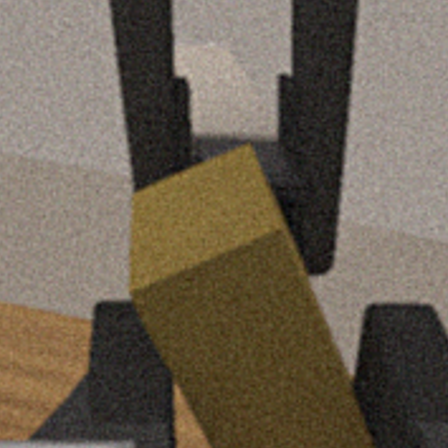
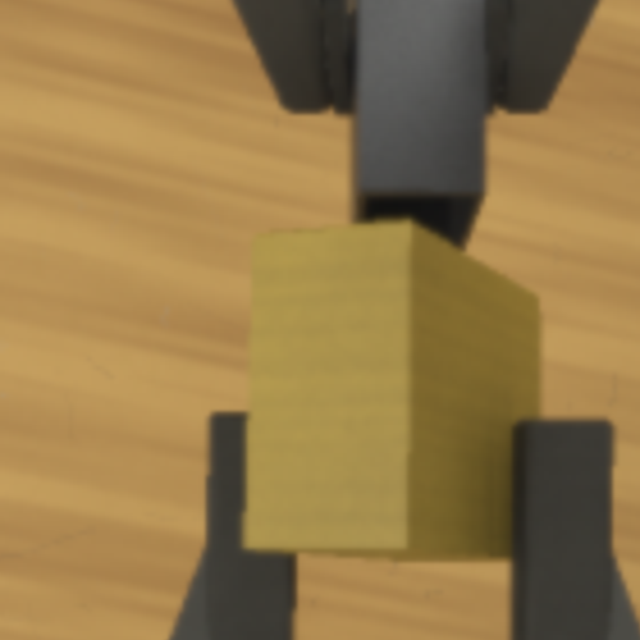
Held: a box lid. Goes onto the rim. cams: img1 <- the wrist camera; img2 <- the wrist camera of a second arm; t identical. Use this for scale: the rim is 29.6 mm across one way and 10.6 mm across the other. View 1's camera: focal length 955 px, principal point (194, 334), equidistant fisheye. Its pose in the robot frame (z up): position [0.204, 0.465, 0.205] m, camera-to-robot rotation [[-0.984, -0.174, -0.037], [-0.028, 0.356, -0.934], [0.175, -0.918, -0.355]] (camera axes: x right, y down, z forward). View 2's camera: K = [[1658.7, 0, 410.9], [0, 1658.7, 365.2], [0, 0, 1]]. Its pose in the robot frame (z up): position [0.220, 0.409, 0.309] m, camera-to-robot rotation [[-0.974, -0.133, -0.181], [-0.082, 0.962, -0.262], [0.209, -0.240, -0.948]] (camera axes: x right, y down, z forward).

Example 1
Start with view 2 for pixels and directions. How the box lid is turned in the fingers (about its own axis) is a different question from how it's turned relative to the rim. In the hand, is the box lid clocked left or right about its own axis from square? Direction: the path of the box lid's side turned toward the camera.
left
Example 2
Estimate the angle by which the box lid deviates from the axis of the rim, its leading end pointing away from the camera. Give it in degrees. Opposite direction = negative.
-2
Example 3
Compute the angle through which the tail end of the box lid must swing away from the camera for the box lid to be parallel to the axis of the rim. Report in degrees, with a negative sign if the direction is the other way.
-2
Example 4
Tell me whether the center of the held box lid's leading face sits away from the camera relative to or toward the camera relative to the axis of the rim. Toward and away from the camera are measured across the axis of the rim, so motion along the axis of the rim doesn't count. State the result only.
toward
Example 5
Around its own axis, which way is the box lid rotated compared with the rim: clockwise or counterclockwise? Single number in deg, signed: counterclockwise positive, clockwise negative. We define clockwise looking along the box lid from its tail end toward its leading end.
26
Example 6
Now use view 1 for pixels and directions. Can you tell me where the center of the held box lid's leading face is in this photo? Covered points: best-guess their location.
(249, 293)
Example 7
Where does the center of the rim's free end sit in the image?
(248, 303)
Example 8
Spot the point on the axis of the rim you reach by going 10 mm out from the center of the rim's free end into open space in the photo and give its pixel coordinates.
(258, 340)
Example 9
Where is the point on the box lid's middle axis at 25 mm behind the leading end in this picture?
(276, 409)
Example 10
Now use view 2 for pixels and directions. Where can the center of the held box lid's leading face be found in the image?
(408, 266)
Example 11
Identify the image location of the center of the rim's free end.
(411, 237)
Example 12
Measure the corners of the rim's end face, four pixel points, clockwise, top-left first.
(358, 189), (487, 191), (455, 276), (349, 275)
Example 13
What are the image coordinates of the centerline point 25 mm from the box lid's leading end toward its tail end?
(405, 549)
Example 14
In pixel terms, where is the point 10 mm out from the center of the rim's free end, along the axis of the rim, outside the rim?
(411, 345)
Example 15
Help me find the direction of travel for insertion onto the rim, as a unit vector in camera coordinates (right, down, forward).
[0.00, -0.98, 0.18]
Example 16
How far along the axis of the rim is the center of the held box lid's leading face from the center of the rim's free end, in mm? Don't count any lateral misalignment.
3.4 mm
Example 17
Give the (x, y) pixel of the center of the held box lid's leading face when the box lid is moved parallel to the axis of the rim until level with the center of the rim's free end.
(408, 229)
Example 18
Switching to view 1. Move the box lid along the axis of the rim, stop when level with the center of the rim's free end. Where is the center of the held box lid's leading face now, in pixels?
(246, 282)
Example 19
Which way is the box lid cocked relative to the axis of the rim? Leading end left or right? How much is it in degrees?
right, 1°
